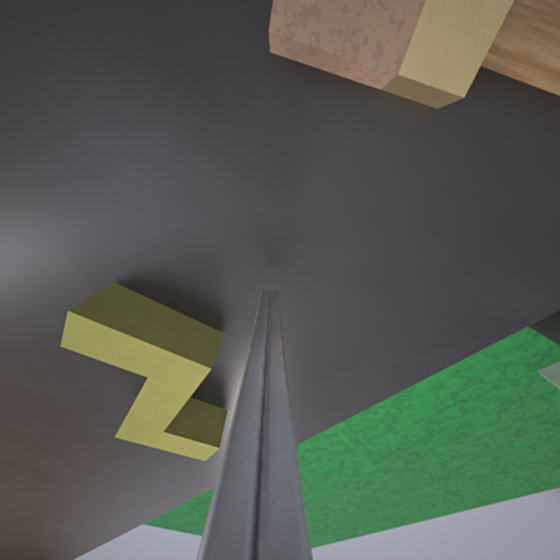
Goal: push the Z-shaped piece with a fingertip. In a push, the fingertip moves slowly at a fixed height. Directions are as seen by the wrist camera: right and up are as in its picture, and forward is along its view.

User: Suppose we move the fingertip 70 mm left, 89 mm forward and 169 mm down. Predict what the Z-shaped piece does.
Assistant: It slides, and turns clockwise by about 15° (seen from above).

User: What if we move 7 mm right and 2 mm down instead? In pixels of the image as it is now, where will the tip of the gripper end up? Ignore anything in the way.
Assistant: (284, 303)

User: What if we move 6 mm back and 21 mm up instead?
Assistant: (269, 254)

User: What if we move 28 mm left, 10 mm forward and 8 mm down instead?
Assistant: (219, 312)
